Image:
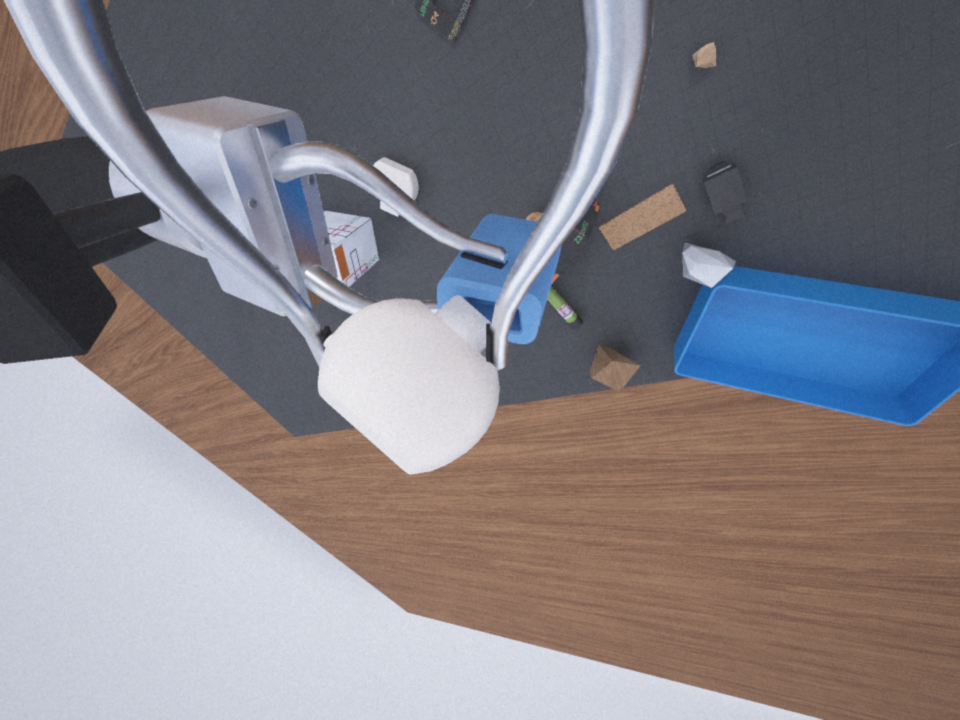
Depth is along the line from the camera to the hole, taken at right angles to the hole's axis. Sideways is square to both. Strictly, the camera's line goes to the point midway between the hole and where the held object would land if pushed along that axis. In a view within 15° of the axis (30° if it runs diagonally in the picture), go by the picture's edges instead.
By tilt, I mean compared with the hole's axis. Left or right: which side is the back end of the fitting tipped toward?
Left
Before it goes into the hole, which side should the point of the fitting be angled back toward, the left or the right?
It should be angled back toward the left.
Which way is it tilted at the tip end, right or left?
right
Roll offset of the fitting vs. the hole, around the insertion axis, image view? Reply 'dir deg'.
cw 24
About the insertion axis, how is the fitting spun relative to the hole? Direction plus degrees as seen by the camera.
CW 24°
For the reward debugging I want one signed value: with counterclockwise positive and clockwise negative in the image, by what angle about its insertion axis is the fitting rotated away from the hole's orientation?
-24°
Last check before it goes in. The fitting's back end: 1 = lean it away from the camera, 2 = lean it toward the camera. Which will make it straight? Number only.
2
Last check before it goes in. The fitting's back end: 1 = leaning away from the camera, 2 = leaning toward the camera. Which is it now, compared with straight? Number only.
1
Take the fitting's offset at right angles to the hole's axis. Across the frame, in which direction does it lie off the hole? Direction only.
left
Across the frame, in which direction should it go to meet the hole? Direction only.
right
